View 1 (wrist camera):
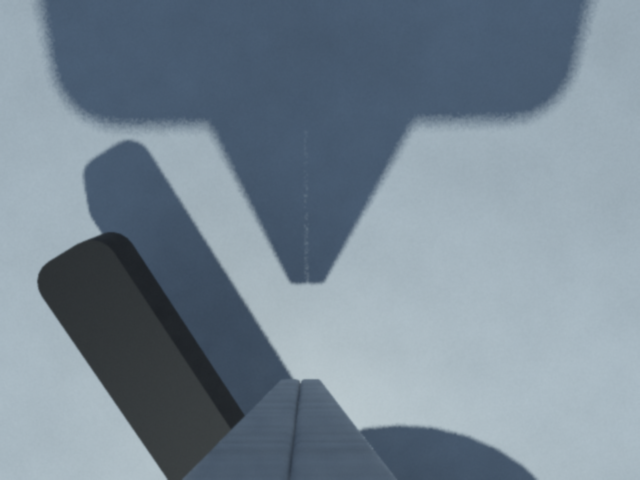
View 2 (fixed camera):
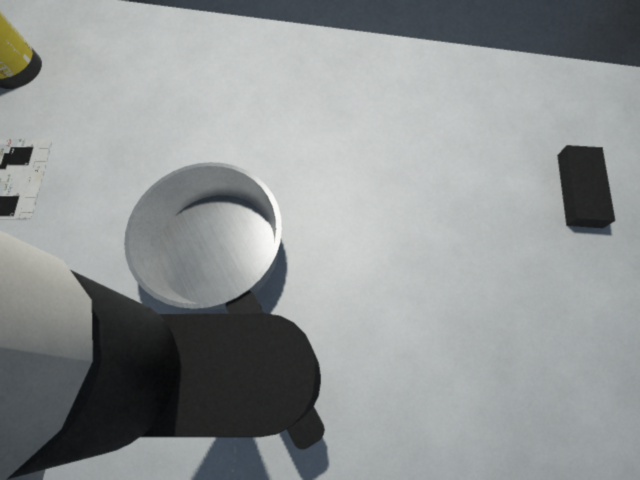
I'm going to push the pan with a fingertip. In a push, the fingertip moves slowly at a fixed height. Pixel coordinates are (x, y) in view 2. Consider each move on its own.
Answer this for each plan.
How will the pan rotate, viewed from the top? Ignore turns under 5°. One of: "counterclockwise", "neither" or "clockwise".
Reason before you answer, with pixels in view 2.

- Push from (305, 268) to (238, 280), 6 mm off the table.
Center of mass: (217, 251)
Looking along the push, its line passes 24 mm left of the center of mass.
Pushing on the left turns it clockwise.
Answer: clockwise

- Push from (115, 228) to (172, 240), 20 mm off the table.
Center of mass: (217, 251)
The line of the push goes through the center of mass.
That leaves almost no lever to turn it.
Answer: neither

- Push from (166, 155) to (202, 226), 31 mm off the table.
Center of mass: (217, 251)
The line of the push goes through the center of mass.
That leaves almost no lever to turn it.
Answer: neither

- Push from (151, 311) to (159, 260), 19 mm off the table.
Center of mass: (217, 251)
Looking along the push, its line passes 46 mm left of the center of mass.
Pushing on the left turns it clockwise.
Answer: clockwise

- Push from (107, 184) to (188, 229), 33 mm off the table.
Center of mass: (217, 251)
Looking along the push, its line passes 1 mm left of the center of mass.
That leaves almost no lever to turn it.
Answer: neither

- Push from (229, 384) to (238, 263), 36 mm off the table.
Center of mass: (217, 251)
Looking along the push, its line passes 23 mm right of the center of mass.
Pushing on the right turns it counterclockwise.
Answer: counterclockwise

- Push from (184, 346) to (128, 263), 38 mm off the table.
Center of mass: (217, 251)
Looking along the push, its line passes 58 mm left of the center of mass.
Pushing on the left turns it clockwise.
Answer: clockwise

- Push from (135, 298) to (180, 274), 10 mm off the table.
Center of mass: (217, 251)
The line of the push goes through the center of mass.
That leaves almost no lever to turn it.
Answer: neither
